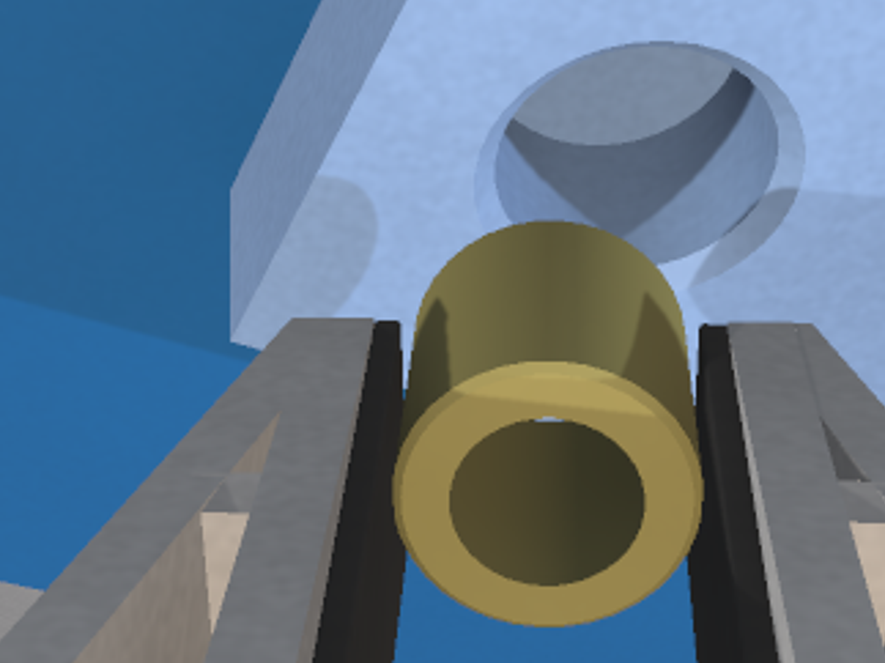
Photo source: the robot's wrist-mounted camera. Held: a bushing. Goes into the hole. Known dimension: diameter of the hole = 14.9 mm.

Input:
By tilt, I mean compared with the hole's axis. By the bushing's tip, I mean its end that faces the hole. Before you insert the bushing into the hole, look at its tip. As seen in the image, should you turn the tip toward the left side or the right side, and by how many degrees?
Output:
The left side, 3 degrees
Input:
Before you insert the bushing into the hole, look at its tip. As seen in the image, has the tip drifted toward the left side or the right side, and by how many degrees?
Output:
The right side, 3 degrees
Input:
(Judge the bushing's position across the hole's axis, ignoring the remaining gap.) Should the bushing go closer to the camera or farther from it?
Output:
Closer
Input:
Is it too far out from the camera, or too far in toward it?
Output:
Too far out from the camera, 1.9 mm.
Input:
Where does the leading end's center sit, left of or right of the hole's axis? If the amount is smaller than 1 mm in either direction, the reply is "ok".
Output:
left
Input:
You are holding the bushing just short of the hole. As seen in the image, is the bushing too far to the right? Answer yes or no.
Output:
No
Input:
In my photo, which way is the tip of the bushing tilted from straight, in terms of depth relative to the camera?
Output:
Away from the camera
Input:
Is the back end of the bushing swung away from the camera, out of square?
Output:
No
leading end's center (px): (549, 346)
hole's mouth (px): (639, 178)
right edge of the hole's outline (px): (782, 152)
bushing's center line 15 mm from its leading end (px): (546, 501)
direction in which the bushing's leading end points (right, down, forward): [0.06, -0.51, 0.86]
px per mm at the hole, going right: 19.5
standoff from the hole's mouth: 0.0090 m
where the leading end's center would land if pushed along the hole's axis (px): (531, 225)
